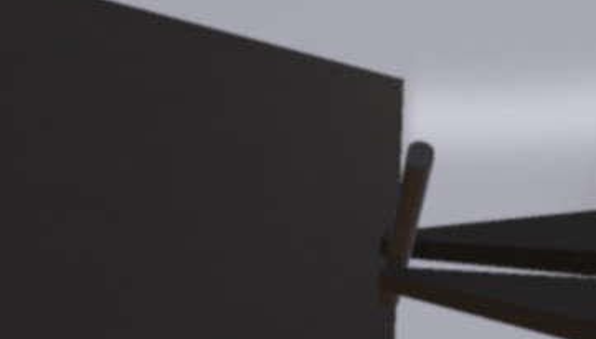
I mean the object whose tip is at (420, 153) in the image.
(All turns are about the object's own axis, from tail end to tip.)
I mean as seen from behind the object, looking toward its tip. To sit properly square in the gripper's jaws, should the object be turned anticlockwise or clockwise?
clockwise
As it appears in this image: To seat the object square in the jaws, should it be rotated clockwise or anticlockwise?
anticlockwise
